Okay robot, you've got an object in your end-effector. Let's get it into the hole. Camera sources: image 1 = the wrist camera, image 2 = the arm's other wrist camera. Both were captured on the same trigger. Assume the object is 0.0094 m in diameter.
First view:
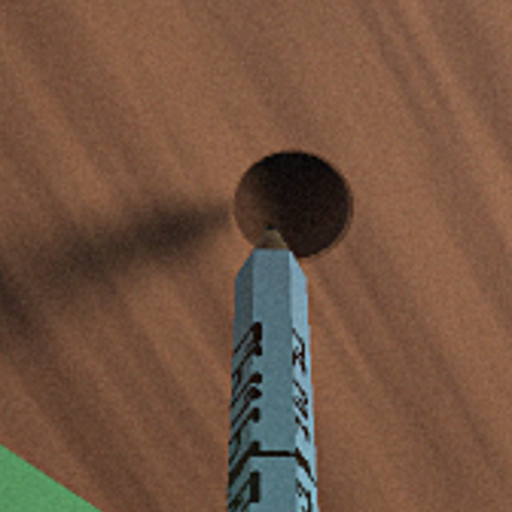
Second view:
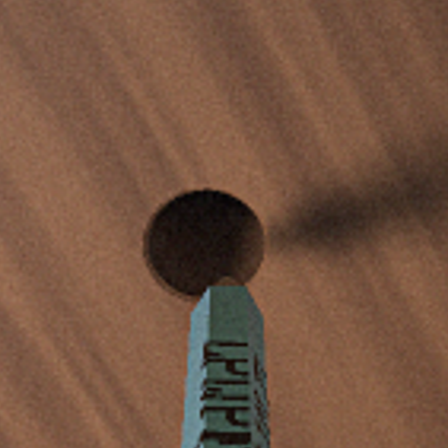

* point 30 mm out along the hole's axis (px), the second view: (204, 338)
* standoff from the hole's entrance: 9 mm
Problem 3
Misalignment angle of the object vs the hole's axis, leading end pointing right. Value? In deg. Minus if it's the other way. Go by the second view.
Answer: 0.4
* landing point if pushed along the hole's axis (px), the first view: (270, 202)
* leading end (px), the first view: (270, 226)
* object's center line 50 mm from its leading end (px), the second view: (226, 434)
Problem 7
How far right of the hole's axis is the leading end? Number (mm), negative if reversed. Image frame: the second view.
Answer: 3
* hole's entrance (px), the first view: (291, 208)
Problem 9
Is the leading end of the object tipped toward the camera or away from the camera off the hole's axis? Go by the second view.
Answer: away
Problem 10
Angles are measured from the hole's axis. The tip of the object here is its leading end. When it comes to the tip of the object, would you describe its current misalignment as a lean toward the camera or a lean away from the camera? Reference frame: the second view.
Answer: Away
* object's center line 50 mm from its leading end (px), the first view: (271, 433)
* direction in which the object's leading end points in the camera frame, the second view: [0.01, -0.37, 0.93]
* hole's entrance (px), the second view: (206, 246)
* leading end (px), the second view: (227, 277)
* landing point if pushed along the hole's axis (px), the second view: (227, 252)
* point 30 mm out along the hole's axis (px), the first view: (293, 296)
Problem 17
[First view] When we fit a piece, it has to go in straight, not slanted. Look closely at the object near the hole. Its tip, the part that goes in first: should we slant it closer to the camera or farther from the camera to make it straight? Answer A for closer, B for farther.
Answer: B
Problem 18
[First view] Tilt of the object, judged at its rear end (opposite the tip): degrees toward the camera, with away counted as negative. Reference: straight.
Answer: -4.3°
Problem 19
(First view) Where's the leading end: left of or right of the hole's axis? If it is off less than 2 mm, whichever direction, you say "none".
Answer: left
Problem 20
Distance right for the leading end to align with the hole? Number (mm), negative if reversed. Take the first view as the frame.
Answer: 3
